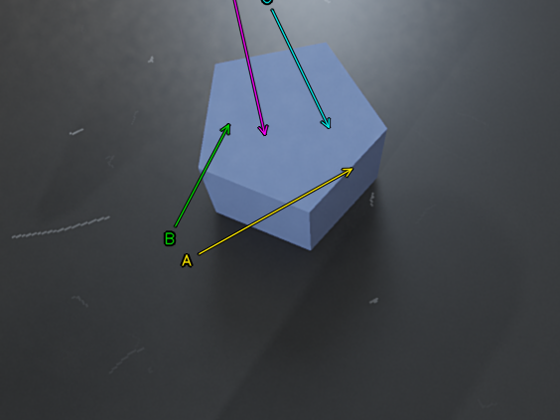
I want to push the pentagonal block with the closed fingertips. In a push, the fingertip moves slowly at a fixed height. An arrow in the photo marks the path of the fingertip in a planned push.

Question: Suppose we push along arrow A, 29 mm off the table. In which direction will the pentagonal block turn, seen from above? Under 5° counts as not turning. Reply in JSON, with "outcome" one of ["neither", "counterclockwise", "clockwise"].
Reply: {"outcome": "counterclockwise"}
